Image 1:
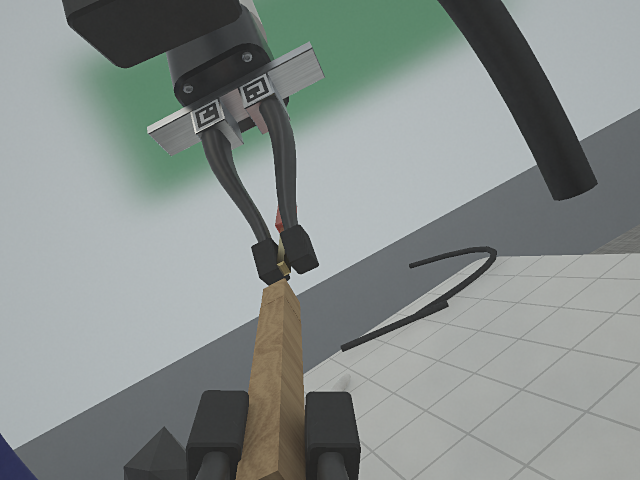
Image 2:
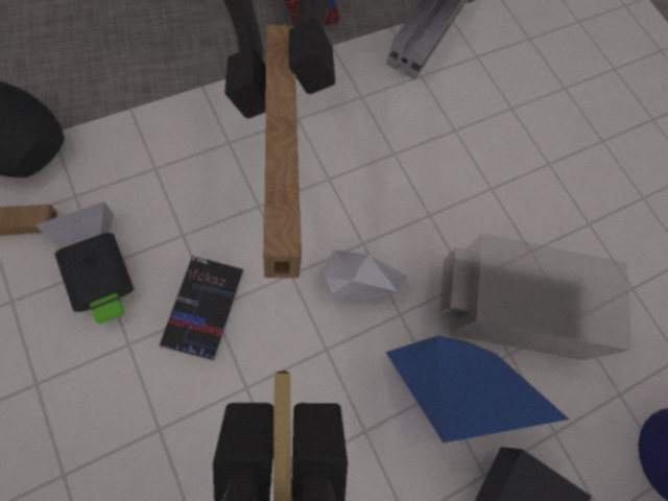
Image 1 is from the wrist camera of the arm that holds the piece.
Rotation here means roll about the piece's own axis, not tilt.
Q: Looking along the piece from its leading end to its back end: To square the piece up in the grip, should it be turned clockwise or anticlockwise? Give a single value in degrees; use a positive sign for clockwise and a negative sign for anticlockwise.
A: -31

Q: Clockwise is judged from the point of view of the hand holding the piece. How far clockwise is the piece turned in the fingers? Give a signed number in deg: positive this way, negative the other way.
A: -31

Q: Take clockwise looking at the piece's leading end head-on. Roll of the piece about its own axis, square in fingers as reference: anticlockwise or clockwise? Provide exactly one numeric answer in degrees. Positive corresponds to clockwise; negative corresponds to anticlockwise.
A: 31

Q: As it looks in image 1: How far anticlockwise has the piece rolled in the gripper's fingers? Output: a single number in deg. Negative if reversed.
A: 31
